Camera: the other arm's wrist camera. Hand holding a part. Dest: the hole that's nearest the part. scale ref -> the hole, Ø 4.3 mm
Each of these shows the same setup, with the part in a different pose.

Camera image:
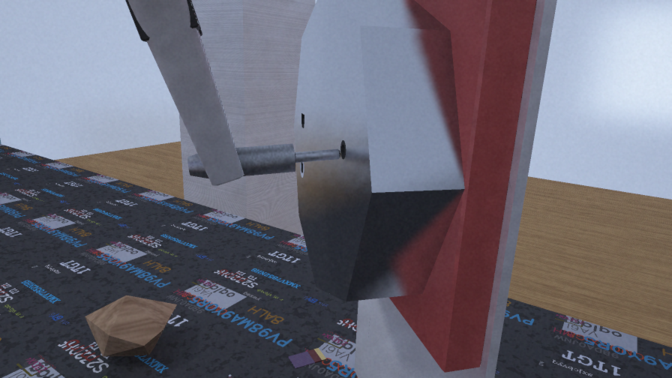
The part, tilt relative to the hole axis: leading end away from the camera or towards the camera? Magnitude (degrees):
4° towards
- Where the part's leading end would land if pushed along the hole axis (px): (341, 153)
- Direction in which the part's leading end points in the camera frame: [0.98, -0.09, 0.17]

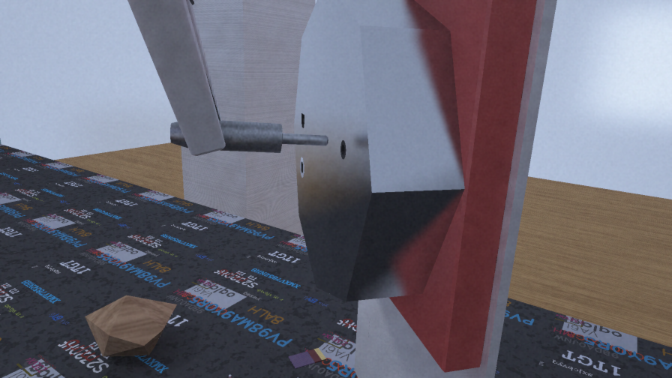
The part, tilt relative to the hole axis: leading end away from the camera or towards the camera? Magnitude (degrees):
1° towards
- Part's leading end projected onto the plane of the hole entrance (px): (342, 140)
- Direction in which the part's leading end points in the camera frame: [0.97, 0.02, 0.24]

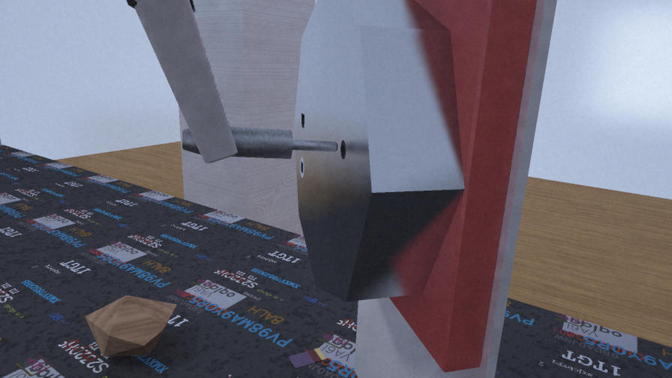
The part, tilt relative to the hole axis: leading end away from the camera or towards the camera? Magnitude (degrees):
1° towards
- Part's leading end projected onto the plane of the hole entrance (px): (342, 146)
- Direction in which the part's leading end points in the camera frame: [0.97, 0.02, 0.24]

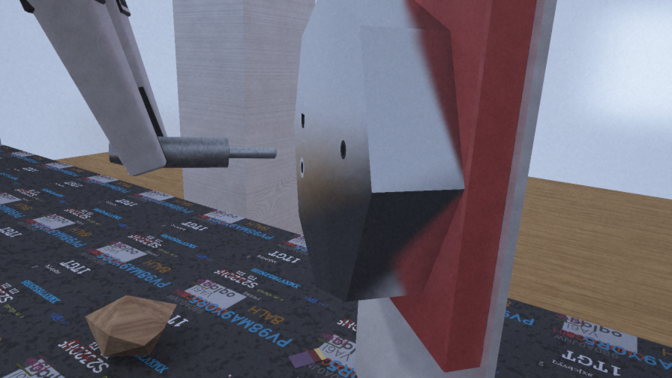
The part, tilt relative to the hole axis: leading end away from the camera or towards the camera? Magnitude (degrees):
5° away
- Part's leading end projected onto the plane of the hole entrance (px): (340, 152)
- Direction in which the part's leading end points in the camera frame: [0.94, -0.02, 0.33]

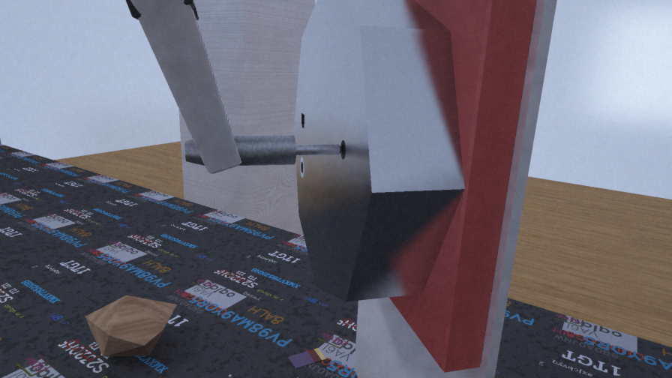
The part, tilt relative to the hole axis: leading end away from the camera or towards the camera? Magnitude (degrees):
0°
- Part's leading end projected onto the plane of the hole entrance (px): (343, 149)
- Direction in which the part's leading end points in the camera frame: [0.97, -0.03, 0.25]

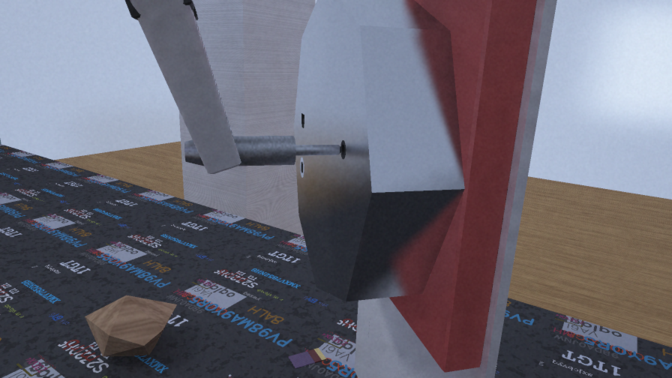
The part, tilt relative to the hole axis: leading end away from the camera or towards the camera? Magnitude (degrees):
0°
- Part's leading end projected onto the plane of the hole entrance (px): (343, 149)
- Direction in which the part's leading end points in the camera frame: [0.97, -0.04, 0.25]
